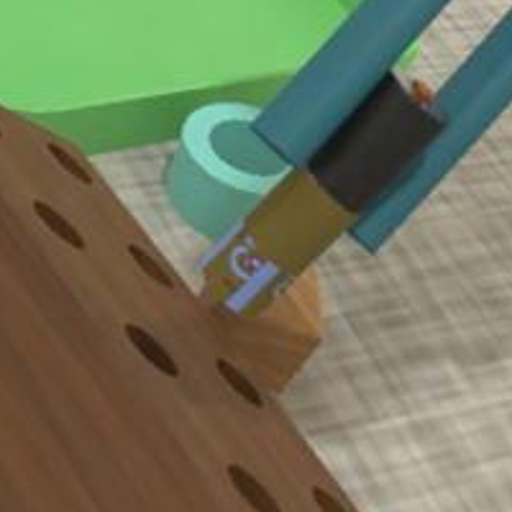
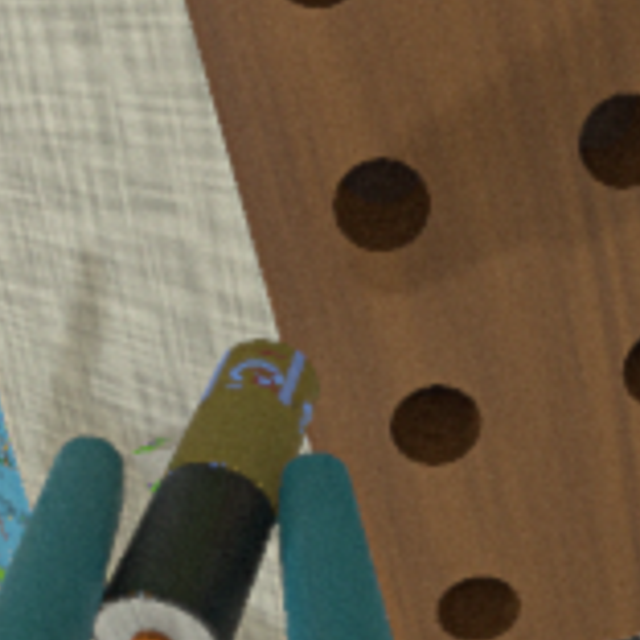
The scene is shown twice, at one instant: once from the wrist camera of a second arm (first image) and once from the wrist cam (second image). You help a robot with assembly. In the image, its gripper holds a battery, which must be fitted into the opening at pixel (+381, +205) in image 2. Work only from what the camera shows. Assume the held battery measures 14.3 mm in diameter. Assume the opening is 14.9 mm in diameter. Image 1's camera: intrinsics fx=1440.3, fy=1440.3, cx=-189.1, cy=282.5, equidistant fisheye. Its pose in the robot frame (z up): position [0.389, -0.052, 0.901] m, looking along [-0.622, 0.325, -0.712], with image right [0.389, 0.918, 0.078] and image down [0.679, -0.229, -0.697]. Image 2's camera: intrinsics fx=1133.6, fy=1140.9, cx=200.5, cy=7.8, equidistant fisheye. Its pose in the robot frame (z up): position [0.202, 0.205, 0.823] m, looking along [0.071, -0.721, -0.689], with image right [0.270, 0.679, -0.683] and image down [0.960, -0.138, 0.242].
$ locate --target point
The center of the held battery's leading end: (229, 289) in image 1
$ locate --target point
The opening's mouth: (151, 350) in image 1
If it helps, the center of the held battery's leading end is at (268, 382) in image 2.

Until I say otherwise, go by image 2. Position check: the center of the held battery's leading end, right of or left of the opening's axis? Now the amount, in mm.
left, 12.9 mm
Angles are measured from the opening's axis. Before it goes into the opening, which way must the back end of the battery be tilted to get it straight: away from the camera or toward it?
The back end must be tilted 9° toward the camera.
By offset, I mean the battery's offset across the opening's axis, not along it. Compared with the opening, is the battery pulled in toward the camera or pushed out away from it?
Pushed out
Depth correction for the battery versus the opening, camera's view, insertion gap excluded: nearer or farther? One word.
nearer
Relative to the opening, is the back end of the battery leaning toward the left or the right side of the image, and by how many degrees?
Toward the left side, 6 degrees
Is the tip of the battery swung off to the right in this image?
Yes.
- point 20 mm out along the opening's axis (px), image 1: (220, 280)
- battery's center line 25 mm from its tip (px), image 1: (322, 195)
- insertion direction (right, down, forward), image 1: [-0.60, 0.70, 0.38]
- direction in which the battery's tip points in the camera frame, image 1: [-0.52, 0.65, 0.55]
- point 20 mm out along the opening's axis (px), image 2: (382, 248)
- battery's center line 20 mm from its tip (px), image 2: (231, 471)
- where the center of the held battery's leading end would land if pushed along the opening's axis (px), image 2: (283, 314)
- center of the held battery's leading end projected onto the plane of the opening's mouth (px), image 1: (137, 382)
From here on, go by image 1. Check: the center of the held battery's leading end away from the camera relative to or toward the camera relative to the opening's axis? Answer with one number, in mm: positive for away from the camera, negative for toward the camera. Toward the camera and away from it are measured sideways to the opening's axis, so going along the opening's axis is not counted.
-23.2
